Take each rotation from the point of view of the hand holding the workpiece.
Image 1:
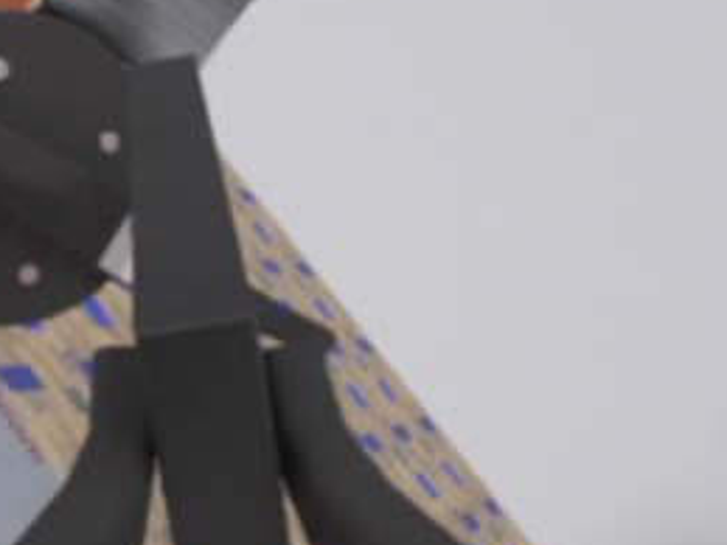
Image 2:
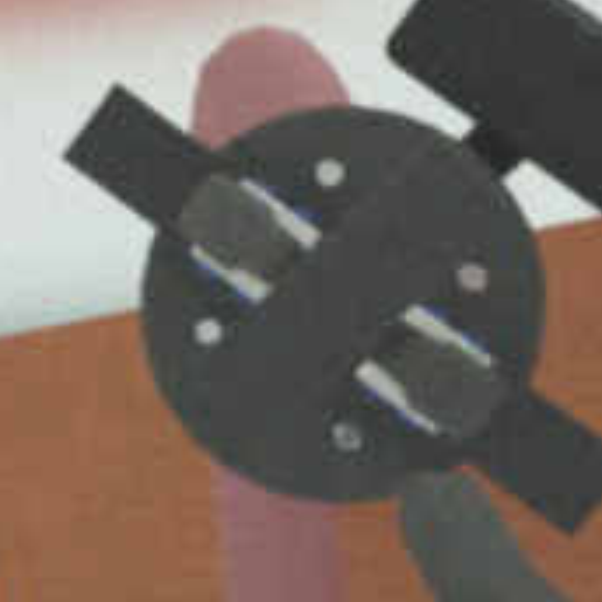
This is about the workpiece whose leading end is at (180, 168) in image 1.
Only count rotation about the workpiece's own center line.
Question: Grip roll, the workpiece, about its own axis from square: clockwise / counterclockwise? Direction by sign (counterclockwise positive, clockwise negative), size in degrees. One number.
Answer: 9.9
